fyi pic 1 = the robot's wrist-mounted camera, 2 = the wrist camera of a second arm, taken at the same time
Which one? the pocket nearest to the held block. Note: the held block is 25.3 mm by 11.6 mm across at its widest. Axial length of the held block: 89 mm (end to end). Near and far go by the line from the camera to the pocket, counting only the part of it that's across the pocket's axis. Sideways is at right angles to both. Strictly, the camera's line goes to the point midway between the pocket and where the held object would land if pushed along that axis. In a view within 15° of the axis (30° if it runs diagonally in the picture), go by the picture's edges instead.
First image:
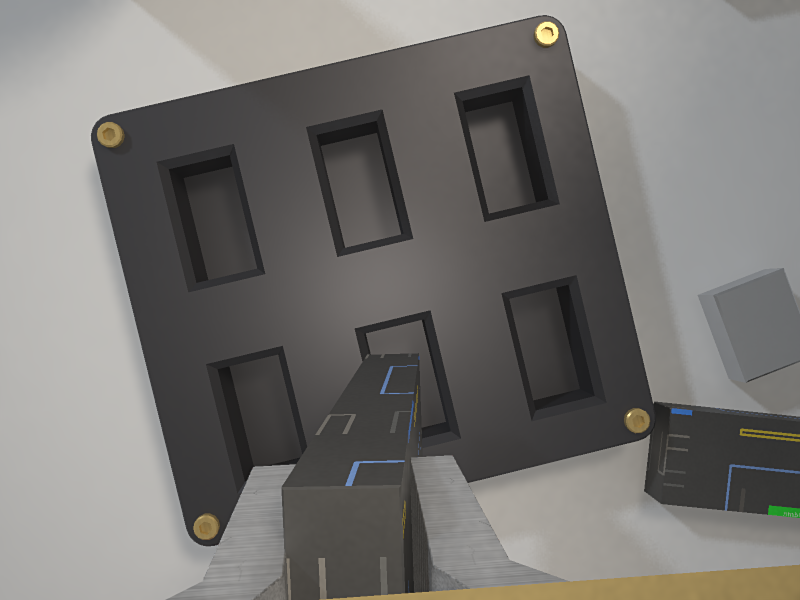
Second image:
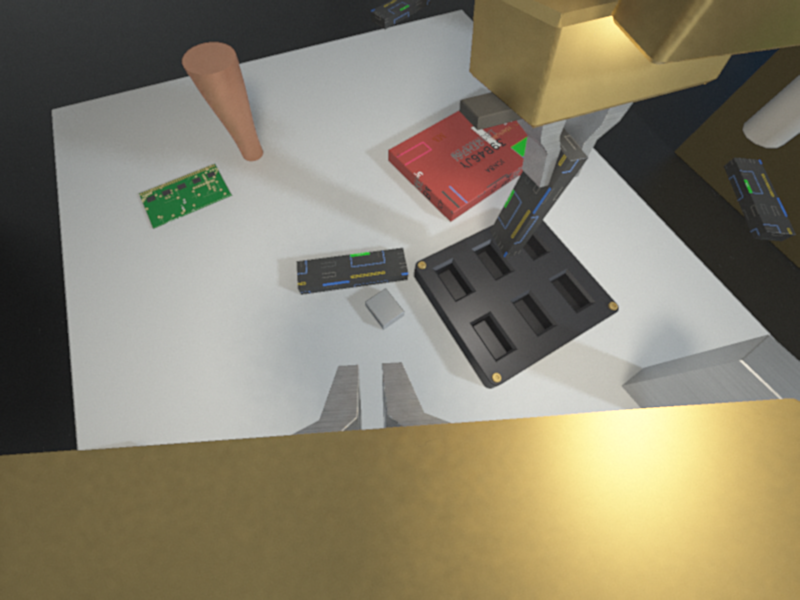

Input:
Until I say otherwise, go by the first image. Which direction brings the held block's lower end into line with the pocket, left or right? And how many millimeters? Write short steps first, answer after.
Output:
Tip at (395, 409), pocket at (407, 383)
Gap along the axis ≈ 19.2 mm
Pushed straight in, it lands at (393, 397)
Its miss has a component of 14.4 px left
Scale that way ≈ 3.97 px/mm
Offset = 14.4 / 3.97 = 3.6 mm
=> 3.6 mm right
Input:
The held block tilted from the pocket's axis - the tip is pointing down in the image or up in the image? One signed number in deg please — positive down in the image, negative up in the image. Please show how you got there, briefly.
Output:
Tip at (395, 409)
50 mm back along its center line: (377, 483)
If it were straight, that would be at (402, 464)
The difference has a component of 18.8 px down in the image
At about 6.56 px/mm, that's 18.8 / 6.56 = 2.9 mm
Its rear end leans asin(2.9 / 50) = 3° that way, so its tip points up in the image
=> -3
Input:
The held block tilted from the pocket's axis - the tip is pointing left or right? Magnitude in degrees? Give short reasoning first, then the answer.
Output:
Tip at (395, 409)
50 mm back along its center line: (377, 483)
If it were straight, that would be at (402, 464)
The difference has a component of 24.8 px left
At about 6.58 px/mm, that's 24.8 / 6.58 = 3.8 mm
Its rear end leans asin(3.8 / 50) = 4° that way, so its tip points right
=> 4° right
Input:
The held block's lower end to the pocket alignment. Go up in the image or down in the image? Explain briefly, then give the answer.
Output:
Tip at (395, 409), pocket at (407, 383)
Gap along the axis ≈ 19.2 mm
Pushed straight in, it lands at (393, 397)
Its miss has a component of 13.2 px down in the image
Scale that way ≈ 3.97 px/mm
Offset = 13.2 / 3.97 = 3.3 mm
=> up
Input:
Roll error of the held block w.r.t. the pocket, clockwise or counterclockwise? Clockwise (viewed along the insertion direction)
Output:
clockwise
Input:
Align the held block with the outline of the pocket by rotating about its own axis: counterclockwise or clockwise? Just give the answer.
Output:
counterclockwise
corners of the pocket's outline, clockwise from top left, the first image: (363, 334), (424, 319), (451, 432), (391, 447)
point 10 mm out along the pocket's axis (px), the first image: (409, 389)
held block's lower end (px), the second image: (503, 242)
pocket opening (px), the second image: (493, 259)
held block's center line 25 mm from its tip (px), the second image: (517, 221)
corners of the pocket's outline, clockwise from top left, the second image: (474, 249), (490, 242), (511, 269), (496, 278)
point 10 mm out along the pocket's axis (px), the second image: (497, 253)
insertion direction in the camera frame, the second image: [-0.03, 0.41, 0.91]
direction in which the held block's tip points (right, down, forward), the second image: [-0.08, 0.48, 0.87]
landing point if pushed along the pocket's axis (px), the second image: (495, 255)
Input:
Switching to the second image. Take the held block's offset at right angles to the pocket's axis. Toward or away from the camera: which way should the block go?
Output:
Toward the camera
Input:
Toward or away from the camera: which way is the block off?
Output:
Away from the camera
